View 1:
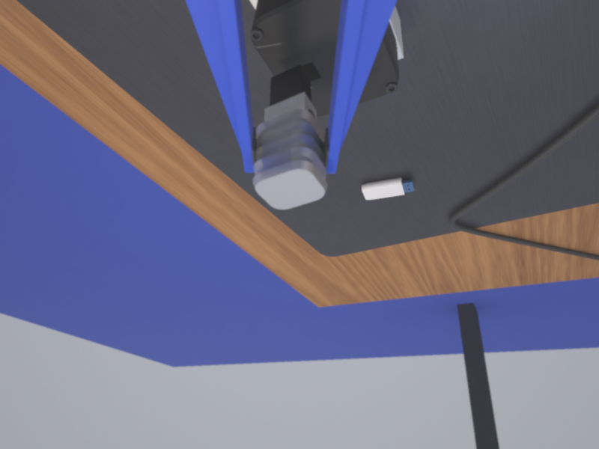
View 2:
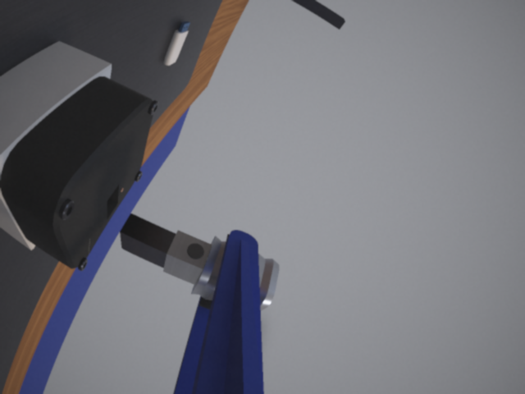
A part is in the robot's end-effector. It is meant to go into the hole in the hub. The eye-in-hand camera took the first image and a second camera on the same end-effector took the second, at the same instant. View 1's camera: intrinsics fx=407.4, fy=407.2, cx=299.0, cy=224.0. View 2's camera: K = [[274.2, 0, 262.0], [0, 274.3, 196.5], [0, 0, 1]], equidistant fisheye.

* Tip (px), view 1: (290, 78)
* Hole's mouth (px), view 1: (302, 75)
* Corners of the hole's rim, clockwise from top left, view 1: (283, 73), (312, 61), (321, 77), (293, 88)
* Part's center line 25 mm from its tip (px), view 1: (290, 116)
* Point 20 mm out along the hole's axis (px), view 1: (299, 104)
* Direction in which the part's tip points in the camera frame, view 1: [-0.01, -0.84, 0.54]
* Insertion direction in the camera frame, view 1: [0.07, -0.86, 0.51]
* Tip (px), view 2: (125, 231)
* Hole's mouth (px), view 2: (112, 202)
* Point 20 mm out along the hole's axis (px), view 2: (152, 223)
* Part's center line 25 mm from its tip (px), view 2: (179, 255)
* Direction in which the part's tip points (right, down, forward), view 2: [-0.90, -0.40, -0.16]
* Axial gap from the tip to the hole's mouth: 11.5 mm
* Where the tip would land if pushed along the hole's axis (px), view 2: (102, 218)
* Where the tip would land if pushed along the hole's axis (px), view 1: (292, 61)
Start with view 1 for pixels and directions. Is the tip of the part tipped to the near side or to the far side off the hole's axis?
Far side
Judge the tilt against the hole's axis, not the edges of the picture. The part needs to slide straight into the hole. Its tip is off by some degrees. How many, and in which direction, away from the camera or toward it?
2 degrees, away from the camera.
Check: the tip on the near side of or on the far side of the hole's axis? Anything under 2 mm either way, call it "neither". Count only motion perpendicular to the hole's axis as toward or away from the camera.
Near side
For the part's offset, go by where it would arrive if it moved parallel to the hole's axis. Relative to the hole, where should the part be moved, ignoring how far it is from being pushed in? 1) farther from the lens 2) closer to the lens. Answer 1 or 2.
1
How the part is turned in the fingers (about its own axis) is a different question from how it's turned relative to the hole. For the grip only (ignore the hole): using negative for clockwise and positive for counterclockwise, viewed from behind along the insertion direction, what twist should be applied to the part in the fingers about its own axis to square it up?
-29°
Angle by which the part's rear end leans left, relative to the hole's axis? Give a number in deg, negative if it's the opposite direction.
-4
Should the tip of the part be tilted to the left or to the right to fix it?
The tip should be tilted to the right.
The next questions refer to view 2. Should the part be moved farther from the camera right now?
Yes
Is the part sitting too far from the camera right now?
No
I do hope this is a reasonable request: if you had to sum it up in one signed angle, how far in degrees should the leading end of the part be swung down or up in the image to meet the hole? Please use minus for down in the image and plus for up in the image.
+2°
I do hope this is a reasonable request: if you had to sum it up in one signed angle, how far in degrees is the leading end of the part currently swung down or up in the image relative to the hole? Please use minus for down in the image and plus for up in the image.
-2°
